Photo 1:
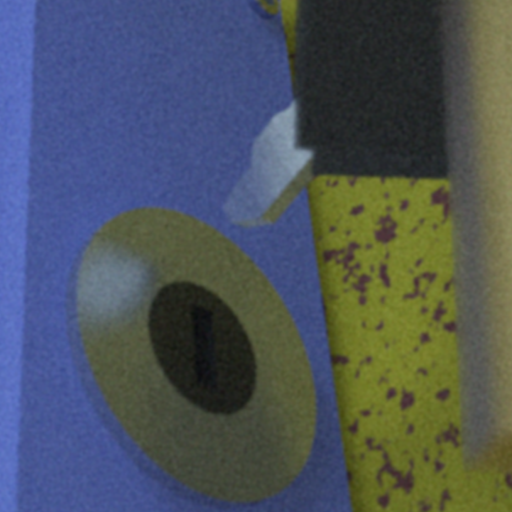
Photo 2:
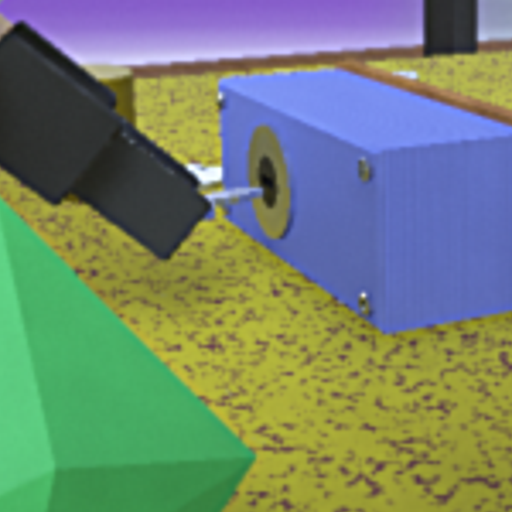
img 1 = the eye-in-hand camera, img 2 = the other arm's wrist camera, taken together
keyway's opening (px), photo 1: (203, 346)
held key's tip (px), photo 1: (234, 217)
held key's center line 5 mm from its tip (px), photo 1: (265, 180)
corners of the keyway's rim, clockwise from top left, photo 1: (190, 303), (211, 311), (217, 390), (195, 383)
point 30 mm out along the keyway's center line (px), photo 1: (447, 196)
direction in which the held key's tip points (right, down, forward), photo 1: [-0.58, 0.74, 0.34]
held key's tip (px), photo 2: (259, 191)
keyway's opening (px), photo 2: (267, 181)
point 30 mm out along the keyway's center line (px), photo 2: (155, 195)
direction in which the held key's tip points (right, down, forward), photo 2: [0.68, -0.17, 0.71]
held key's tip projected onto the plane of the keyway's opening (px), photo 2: (283, 188)
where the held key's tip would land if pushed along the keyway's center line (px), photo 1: (191, 247)
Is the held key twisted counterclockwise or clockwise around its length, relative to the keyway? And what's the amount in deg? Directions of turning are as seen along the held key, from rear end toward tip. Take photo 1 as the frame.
counterclockwise, 3°
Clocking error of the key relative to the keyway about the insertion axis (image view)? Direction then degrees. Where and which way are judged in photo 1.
CCW 3 deg
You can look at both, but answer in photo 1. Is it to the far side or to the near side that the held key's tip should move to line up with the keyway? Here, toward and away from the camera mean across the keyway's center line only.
near side
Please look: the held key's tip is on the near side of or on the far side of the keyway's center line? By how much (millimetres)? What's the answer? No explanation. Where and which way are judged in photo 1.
far side, 7 mm
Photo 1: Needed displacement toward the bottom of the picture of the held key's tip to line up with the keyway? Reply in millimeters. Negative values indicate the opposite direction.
9
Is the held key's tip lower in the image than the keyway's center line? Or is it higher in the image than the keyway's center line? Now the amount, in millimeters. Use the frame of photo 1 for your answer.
higher, 9 mm
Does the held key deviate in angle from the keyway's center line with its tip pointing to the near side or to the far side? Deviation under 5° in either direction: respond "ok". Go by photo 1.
near side
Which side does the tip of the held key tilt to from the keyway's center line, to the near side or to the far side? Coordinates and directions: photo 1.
near side
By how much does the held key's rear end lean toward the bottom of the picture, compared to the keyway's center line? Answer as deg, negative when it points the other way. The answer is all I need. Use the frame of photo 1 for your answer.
-15
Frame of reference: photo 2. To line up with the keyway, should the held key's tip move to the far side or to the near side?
far side
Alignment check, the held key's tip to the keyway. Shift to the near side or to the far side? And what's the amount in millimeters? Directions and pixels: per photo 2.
far side, 11 mm
